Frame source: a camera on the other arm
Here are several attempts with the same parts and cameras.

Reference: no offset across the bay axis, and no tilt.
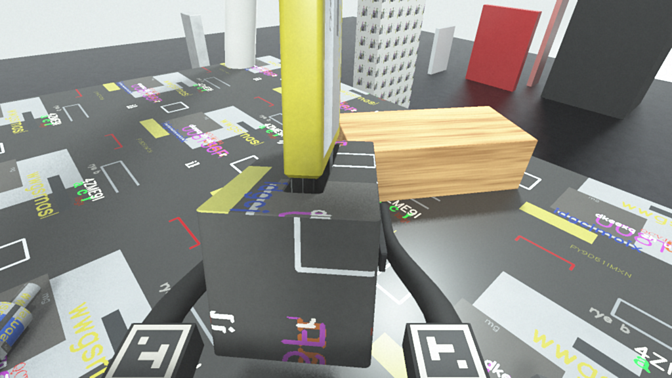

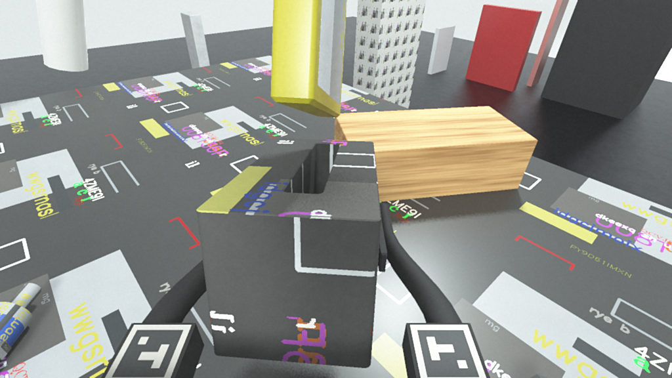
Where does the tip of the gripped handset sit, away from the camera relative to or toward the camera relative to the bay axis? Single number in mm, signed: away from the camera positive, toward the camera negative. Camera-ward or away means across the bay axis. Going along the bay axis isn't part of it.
-7

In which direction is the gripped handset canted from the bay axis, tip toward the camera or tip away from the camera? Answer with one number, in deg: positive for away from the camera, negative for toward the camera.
-10

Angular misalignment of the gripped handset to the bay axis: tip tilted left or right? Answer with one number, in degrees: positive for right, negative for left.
-3

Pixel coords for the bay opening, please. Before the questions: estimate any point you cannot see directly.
[318, 161]

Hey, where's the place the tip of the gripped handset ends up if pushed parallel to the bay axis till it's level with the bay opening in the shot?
[314, 166]

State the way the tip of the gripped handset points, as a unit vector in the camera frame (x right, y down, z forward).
[-0.06, 0.99, 0.16]

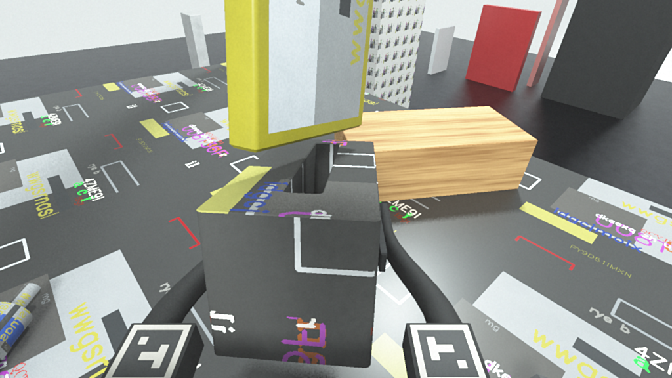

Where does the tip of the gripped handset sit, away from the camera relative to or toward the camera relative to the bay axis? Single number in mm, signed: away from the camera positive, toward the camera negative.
-1

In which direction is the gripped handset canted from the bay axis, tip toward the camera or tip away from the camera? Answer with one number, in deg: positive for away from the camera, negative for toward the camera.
0

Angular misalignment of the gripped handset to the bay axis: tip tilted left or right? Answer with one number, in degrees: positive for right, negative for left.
-3

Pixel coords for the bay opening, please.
[318, 161]

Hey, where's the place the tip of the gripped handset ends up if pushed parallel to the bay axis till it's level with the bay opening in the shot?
[309, 162]

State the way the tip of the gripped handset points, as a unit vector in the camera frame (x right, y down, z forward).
[-0.07, 0.94, 0.34]

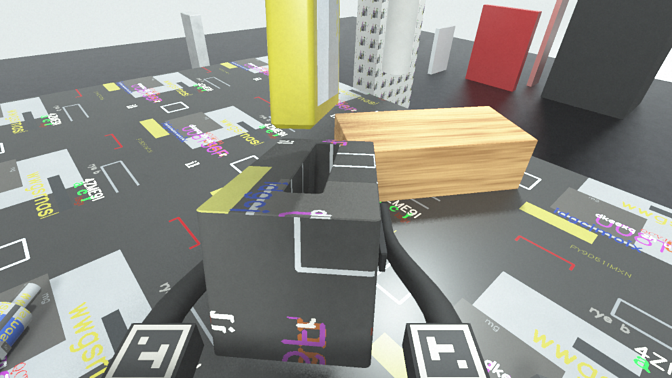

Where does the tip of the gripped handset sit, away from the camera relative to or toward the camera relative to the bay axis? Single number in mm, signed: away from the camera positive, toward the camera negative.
-9

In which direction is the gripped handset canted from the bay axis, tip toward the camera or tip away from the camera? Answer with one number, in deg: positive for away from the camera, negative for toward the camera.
0

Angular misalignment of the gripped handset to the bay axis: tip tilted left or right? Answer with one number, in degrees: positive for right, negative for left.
1

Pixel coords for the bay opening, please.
[318, 161]

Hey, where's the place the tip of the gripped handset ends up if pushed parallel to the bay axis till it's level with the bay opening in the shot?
[314, 168]

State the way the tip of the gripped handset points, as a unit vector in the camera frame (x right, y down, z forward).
[-0.01, 0.95, 0.32]

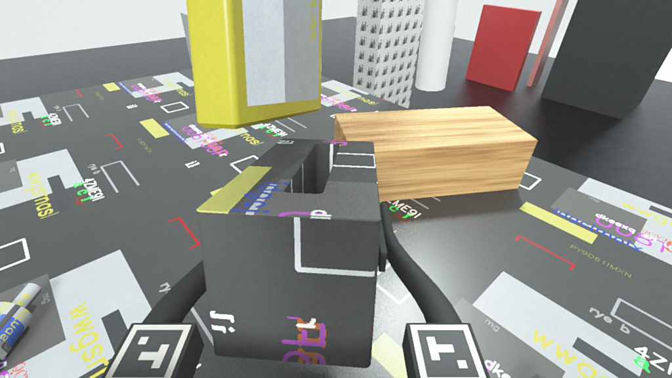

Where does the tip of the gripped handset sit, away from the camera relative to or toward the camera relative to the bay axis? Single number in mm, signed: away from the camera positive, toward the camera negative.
-12

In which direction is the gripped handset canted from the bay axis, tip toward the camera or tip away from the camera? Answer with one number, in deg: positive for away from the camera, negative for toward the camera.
-2

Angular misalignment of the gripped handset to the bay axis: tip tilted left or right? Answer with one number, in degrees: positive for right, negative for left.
0

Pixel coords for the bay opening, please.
[318, 161]

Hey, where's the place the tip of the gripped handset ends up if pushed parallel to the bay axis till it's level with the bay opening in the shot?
[278, 170]

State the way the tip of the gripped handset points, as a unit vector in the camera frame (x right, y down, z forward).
[-0.02, 0.96, 0.29]

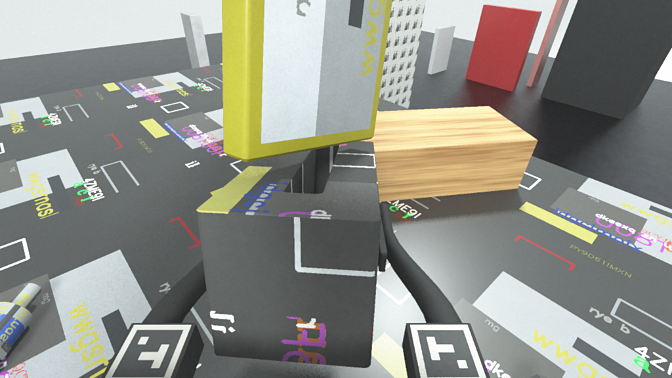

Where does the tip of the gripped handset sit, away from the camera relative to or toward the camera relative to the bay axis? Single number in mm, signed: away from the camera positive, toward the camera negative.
-4

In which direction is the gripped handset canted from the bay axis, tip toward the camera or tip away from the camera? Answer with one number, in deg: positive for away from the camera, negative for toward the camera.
1

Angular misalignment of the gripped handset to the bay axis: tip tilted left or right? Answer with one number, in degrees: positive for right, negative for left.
-4

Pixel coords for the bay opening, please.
[318, 161]

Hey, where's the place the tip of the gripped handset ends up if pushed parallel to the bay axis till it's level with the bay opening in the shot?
[312, 164]

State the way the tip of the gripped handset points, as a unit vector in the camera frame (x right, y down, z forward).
[-0.10, 0.94, 0.33]

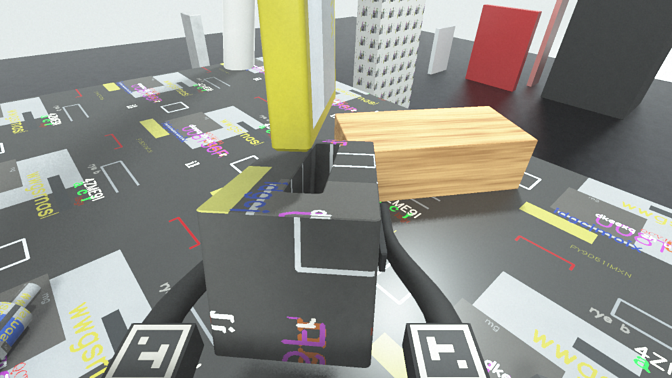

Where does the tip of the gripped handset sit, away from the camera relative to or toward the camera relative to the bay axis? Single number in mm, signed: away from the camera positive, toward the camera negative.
-2

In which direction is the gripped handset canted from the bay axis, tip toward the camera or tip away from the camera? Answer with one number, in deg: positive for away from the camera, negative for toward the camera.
7

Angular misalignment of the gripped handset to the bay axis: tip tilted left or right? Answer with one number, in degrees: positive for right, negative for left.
2

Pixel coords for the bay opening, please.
[318, 161]

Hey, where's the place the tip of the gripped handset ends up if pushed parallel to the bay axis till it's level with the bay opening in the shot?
[311, 163]

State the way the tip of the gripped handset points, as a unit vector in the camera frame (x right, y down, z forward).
[0.01, 0.89, 0.45]

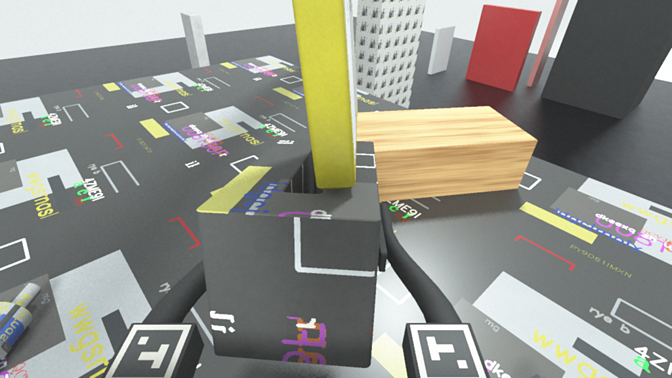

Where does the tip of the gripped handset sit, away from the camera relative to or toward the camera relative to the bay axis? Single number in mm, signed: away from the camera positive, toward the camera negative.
-4

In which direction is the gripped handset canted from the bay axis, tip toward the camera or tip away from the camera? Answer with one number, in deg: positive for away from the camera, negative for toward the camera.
12

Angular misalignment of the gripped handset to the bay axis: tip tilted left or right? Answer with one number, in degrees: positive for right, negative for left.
6

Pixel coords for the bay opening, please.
[318, 161]

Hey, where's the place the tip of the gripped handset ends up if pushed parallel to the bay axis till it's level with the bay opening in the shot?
[341, 164]

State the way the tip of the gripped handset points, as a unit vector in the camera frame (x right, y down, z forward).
[0.08, 0.85, 0.52]
